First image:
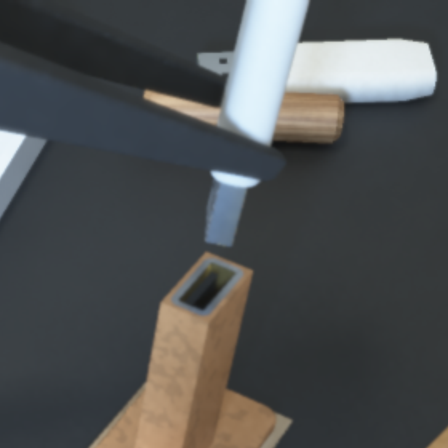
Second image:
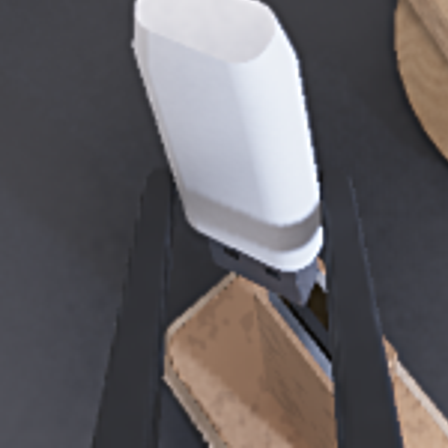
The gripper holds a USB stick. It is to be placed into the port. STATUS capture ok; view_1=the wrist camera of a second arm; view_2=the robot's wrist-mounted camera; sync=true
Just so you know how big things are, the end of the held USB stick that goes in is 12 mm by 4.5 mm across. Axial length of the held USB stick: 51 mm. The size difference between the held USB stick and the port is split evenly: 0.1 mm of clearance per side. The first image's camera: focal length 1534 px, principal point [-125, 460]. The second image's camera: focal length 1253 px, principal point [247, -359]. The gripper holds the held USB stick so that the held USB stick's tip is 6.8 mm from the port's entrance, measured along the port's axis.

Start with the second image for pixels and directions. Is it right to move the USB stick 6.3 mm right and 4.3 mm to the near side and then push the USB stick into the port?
No. Tilt the USB stick's rear end 4° right and 5° to the near side, pivoting on its leading end. Twist it 24° clockwise, as seen from its rear end. Then make that move, and slide it straight in.
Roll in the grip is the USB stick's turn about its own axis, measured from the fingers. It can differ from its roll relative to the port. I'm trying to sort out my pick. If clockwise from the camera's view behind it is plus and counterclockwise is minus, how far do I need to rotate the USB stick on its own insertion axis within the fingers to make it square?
-28°
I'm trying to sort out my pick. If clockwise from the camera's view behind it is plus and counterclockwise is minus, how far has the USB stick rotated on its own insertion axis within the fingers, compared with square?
28°
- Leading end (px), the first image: [219, 226]
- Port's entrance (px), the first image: [207, 286]
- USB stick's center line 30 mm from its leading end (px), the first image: [262, 58]
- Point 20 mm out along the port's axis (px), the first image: [227, 187]
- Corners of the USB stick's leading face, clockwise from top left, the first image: [207, 205], [234, 209], [232, 247], [204, 242]
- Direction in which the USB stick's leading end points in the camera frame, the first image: [-0.07, 0.75, 0.66]
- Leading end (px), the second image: [266, 267]
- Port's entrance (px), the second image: [323, 321]
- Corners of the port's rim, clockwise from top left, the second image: [275, 293], [305, 266], [373, 351], [343, 380]
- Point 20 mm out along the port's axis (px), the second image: [321, 260]
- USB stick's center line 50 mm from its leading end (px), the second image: [206, 24]
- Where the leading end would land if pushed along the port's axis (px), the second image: [268, 287]
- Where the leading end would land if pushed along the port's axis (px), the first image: [212, 258]
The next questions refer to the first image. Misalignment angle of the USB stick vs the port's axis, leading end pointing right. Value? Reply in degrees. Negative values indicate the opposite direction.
-2
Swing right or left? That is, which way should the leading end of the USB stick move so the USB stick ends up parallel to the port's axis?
Right
